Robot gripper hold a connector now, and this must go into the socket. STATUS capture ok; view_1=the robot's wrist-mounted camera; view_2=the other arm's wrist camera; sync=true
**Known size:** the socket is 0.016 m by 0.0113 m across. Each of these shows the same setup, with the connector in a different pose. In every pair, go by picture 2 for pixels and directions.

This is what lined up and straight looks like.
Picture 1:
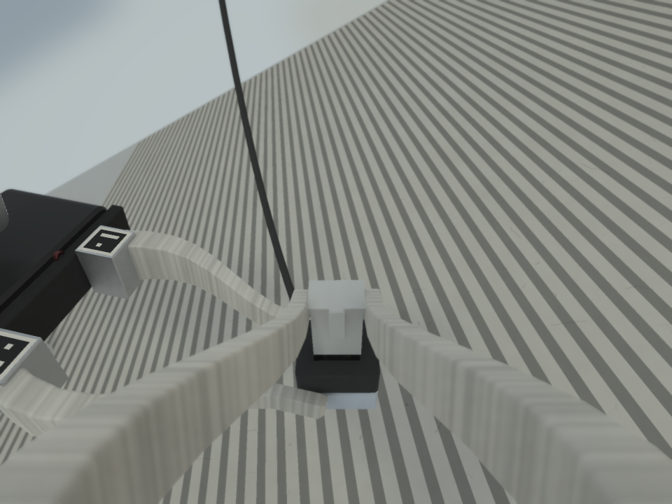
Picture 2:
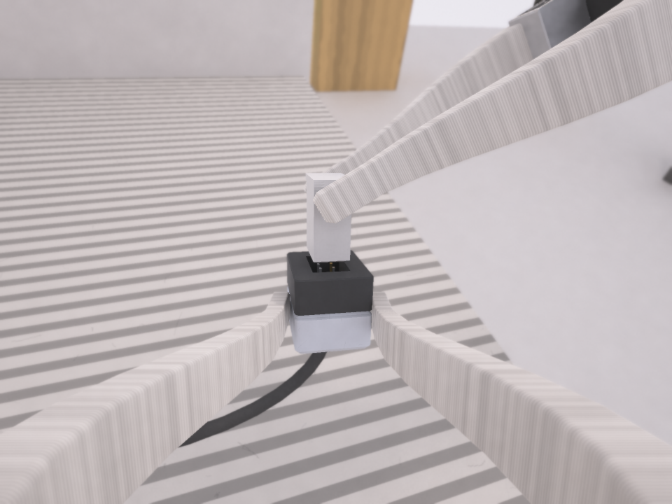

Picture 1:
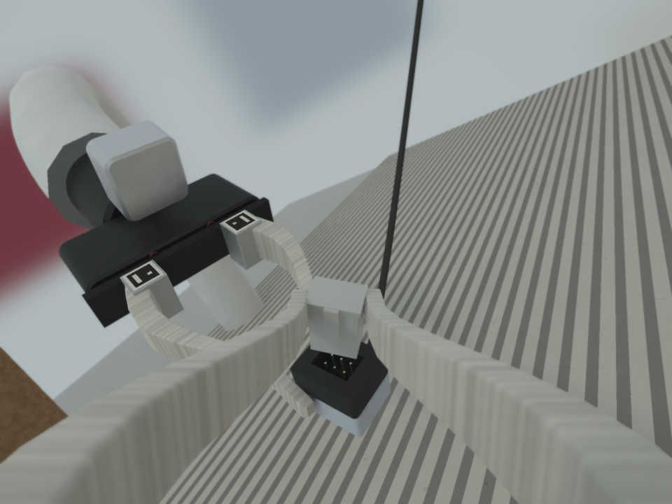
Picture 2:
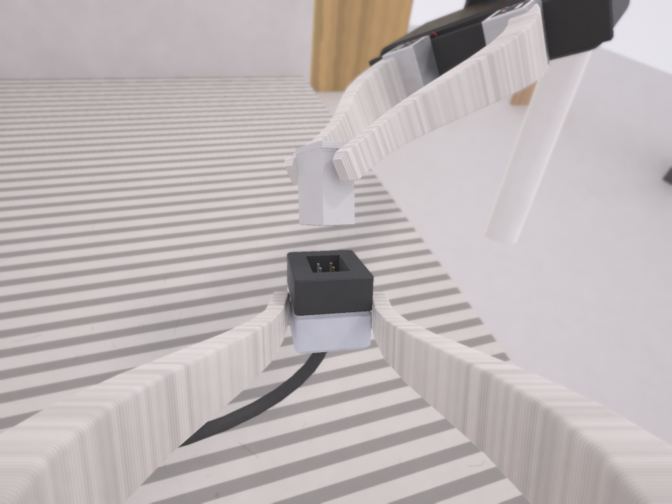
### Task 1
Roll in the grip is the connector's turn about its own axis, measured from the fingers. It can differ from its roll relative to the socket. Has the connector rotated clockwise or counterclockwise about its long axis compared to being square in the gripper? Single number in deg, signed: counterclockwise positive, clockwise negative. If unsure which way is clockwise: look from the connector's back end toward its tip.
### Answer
-15
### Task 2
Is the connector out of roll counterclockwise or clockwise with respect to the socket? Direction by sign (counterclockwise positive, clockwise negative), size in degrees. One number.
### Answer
20
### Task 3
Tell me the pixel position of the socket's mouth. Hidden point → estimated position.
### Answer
[327, 263]
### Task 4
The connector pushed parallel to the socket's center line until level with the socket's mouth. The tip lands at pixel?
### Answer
[325, 260]

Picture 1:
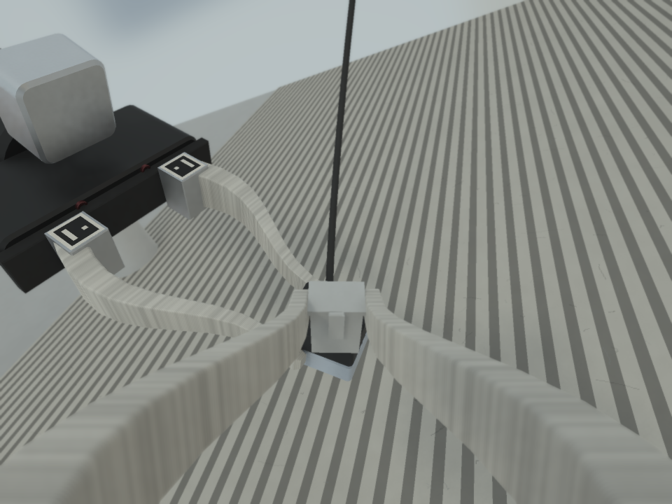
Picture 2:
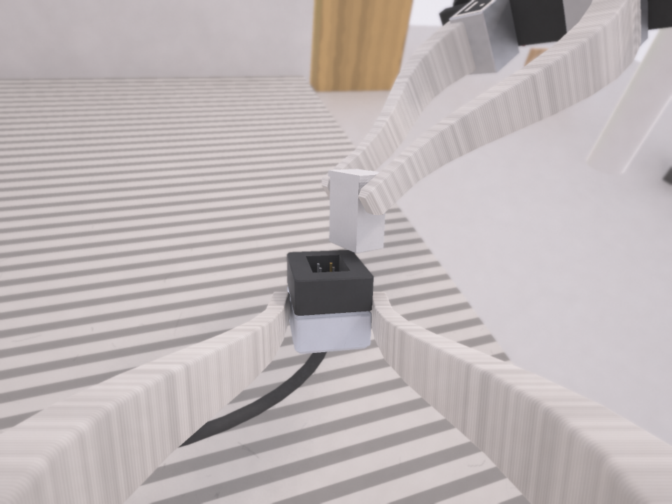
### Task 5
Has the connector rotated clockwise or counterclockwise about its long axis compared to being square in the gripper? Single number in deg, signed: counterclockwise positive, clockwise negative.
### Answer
0
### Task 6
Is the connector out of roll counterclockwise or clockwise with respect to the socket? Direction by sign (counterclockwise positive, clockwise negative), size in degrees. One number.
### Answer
22
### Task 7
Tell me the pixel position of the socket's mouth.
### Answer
[327, 263]
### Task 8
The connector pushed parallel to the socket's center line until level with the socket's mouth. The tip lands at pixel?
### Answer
[355, 255]

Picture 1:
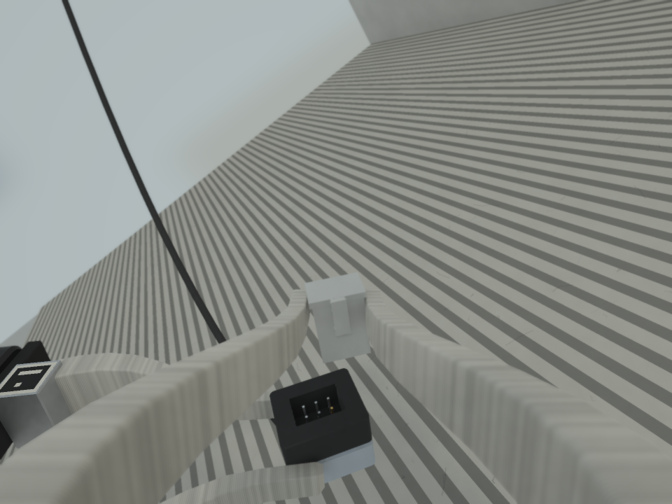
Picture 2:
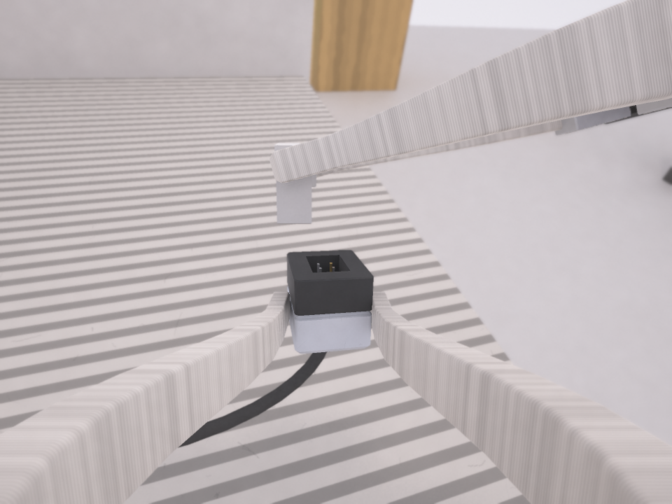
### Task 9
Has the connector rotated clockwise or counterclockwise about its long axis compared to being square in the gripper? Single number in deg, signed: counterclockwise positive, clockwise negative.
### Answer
10
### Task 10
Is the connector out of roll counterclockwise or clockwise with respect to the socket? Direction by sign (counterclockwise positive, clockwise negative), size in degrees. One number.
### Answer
-8
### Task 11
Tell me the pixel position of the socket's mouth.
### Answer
[327, 263]
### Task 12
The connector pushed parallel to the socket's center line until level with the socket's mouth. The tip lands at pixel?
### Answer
[295, 251]

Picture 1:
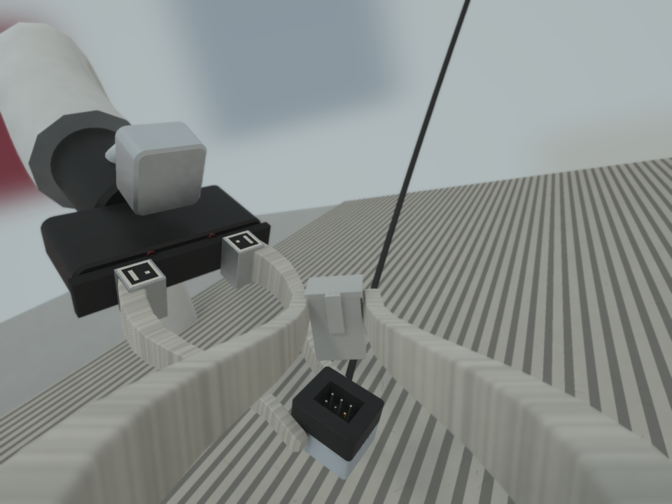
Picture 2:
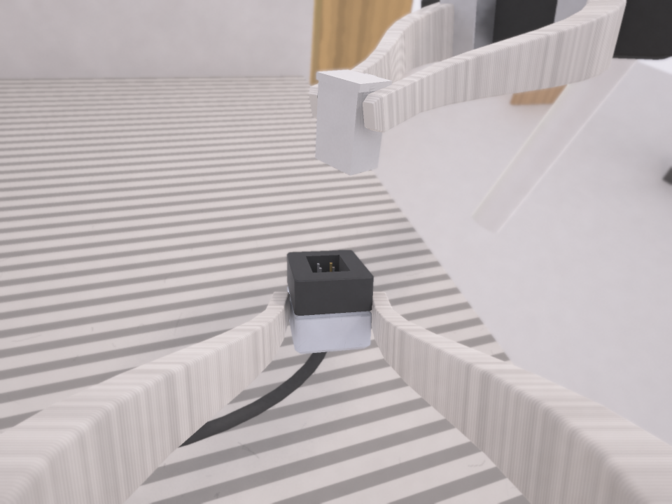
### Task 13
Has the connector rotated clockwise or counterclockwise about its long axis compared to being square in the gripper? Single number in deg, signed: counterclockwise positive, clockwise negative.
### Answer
-4
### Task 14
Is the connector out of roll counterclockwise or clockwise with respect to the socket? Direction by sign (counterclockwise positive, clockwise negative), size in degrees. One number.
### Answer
30
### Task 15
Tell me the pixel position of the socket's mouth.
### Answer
[327, 263]
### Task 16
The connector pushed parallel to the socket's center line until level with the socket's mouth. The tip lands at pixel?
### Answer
[343, 262]

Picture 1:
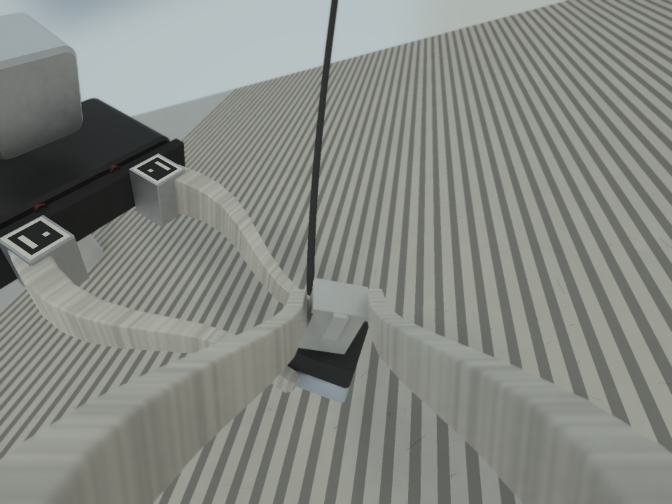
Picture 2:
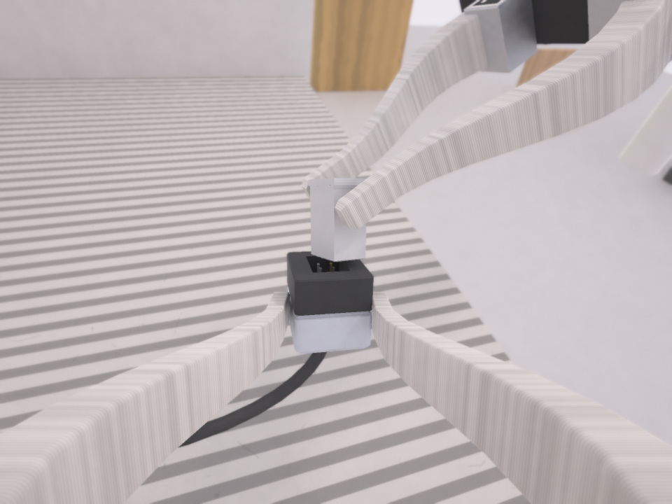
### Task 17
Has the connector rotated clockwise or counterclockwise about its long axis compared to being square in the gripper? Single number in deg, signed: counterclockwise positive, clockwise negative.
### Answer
-1
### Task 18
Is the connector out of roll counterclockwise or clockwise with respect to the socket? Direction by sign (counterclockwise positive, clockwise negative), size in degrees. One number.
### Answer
18
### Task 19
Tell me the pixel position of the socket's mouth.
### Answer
[327, 263]
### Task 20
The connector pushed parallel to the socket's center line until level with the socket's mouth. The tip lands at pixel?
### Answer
[337, 262]
